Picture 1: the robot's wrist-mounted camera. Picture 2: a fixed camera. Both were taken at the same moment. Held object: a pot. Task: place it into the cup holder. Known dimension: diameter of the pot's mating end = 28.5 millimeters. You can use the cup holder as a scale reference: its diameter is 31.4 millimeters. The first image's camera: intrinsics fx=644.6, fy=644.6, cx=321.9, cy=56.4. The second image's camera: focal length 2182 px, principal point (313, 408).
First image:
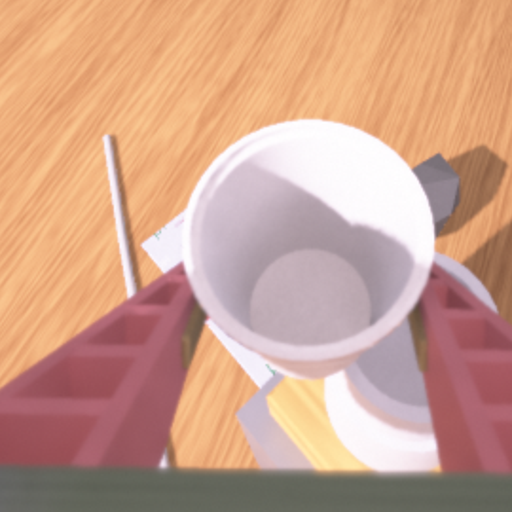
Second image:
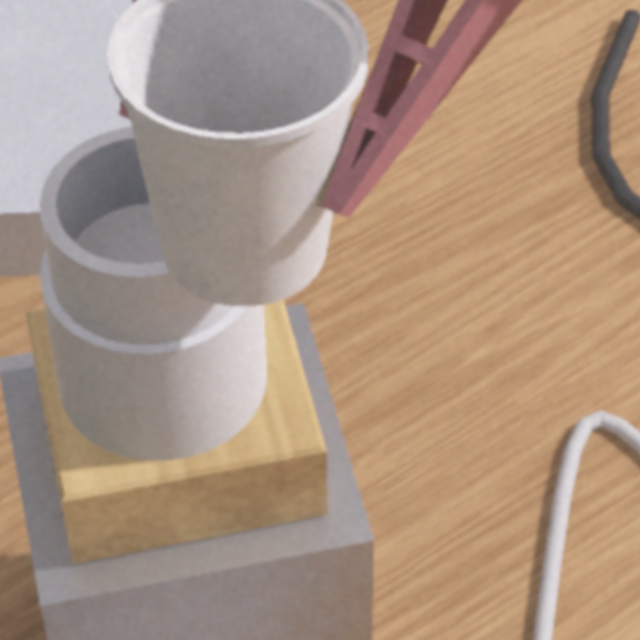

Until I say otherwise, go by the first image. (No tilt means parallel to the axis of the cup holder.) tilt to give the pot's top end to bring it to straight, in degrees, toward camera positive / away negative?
-2°
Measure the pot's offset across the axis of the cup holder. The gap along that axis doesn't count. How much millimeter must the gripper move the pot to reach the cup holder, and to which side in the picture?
24.0 mm to the right
